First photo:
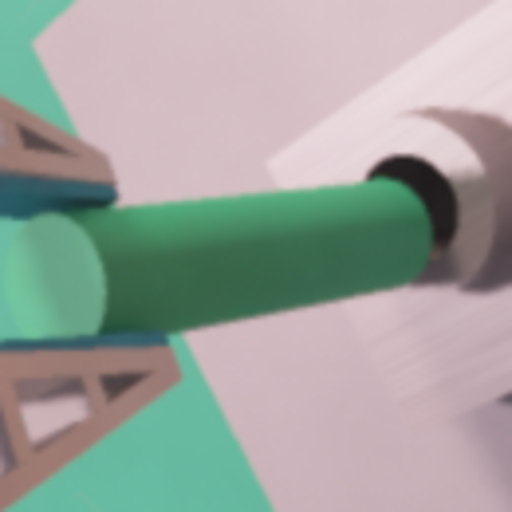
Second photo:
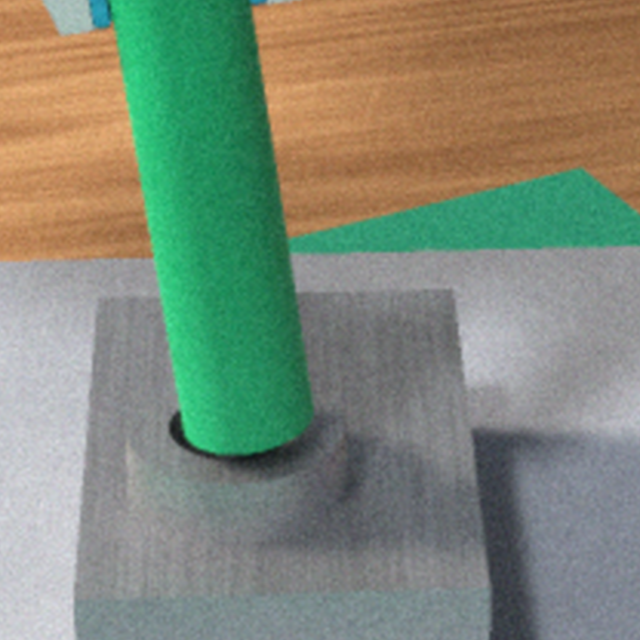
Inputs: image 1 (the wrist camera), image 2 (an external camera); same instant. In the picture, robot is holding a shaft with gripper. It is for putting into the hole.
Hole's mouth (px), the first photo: (407, 209)
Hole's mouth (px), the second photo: (235, 424)
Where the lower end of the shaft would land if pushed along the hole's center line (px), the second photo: (249, 440)

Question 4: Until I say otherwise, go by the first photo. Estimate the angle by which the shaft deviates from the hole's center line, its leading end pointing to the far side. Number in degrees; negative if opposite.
-0.2

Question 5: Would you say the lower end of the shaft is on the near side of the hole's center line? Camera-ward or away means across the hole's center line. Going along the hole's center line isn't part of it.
No

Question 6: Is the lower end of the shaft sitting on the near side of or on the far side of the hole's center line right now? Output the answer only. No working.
Far side
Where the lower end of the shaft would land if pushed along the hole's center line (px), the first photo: (393, 231)
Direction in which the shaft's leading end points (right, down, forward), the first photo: [0.70, -0.10, 0.70]
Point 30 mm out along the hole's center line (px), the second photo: (229, 193)
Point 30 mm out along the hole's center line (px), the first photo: (279, 256)
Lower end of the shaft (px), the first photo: (382, 235)
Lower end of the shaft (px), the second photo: (248, 419)

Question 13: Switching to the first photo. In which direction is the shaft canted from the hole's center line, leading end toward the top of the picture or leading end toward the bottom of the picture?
Down

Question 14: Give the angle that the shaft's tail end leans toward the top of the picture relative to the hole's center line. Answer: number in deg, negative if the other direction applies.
7.0
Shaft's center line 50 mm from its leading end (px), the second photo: (183, 20)
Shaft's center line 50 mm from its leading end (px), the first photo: (126, 274)

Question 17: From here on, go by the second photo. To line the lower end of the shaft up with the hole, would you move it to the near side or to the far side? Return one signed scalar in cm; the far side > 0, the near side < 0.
0.35

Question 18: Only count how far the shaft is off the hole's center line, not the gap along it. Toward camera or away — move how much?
3.5 mm away from the camera.
